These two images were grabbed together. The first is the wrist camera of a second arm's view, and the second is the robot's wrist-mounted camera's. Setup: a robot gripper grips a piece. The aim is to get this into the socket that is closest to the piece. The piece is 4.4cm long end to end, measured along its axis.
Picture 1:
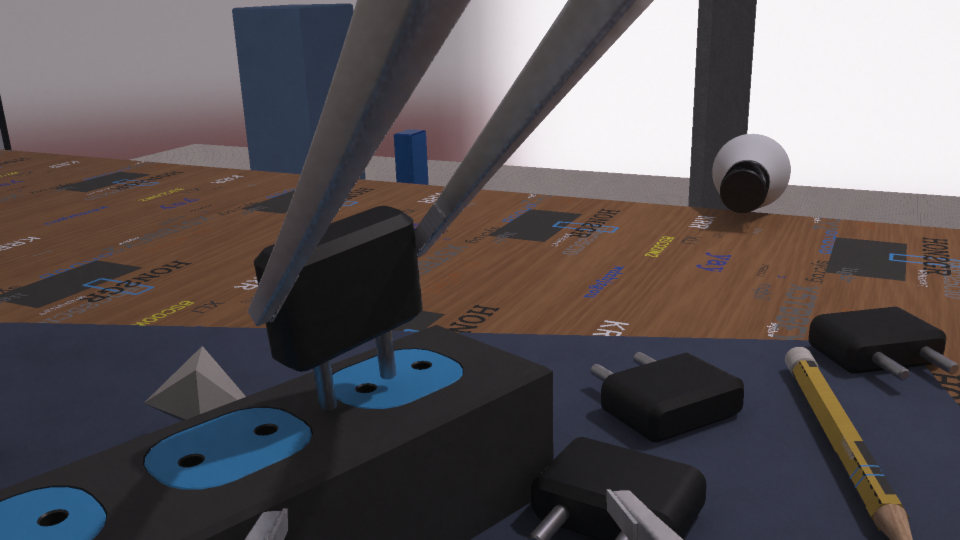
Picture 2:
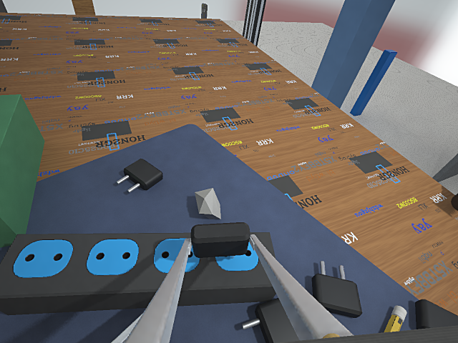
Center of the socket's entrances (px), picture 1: x=394, y=376
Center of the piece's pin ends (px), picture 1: x=359, y=391
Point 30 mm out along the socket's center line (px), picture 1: x=387, y=270
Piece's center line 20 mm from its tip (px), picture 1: x=349, y=321
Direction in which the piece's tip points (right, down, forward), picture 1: [0.07, 0.91, 0.41]
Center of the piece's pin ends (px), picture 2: x=220, y=257
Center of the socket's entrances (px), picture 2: x=236, y=253
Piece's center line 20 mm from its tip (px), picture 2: x=220, y=246
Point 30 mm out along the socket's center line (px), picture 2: x=242, y=234
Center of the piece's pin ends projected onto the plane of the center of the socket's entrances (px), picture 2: x=219, y=258
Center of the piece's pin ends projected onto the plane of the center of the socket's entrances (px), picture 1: x=360, y=399
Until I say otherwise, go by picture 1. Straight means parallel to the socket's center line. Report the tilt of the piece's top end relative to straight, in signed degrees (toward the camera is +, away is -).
+5°
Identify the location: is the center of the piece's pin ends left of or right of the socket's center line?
Left
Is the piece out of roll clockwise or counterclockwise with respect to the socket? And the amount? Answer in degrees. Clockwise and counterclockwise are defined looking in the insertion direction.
0 degrees
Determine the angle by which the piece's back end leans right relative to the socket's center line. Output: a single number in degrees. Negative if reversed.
-3
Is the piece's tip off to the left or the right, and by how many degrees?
The right, 3°
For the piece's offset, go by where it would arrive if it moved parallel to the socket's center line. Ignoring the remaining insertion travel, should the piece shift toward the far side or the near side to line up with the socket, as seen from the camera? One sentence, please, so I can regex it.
It should shift toward the far side.
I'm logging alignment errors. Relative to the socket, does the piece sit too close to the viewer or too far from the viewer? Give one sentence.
It sits too close to the viewer.
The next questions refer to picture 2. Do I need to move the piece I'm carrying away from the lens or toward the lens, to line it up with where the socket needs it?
I need to move it away from the lens.
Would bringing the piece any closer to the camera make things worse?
Yes
